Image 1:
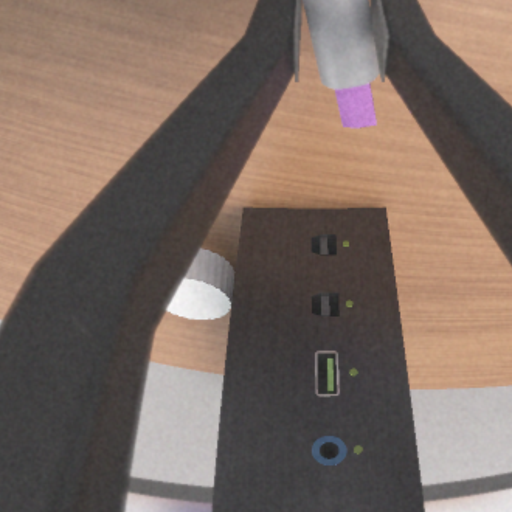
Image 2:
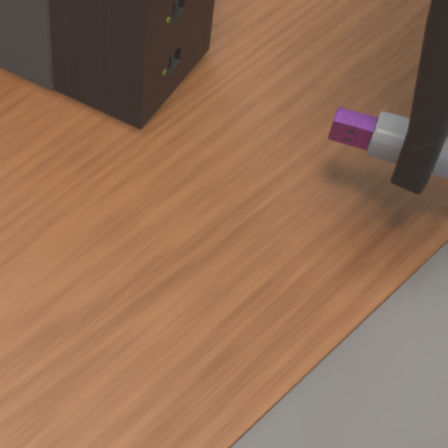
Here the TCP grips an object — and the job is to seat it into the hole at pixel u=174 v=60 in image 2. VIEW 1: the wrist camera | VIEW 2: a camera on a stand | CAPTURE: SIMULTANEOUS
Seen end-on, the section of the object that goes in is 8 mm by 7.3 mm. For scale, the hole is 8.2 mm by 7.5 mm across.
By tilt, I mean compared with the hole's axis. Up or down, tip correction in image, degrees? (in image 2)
Up 7°

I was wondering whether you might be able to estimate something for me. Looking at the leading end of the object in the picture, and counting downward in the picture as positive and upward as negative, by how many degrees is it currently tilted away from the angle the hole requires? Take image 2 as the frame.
+7°

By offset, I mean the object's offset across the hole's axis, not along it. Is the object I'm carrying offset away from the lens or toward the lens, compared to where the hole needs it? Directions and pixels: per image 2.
It's offset toward the lens.

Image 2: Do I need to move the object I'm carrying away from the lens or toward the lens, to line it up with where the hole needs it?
I need to move it away from the lens.

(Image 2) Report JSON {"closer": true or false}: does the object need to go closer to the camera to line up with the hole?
{"closer": false}

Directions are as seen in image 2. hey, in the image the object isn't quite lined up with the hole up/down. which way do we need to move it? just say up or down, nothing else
down

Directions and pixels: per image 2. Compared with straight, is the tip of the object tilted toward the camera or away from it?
The tip is tilted 9° toward the camera.

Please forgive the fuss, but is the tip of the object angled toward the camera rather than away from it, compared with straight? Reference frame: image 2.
Yes

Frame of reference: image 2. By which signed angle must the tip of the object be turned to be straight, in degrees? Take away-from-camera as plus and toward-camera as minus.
+9°
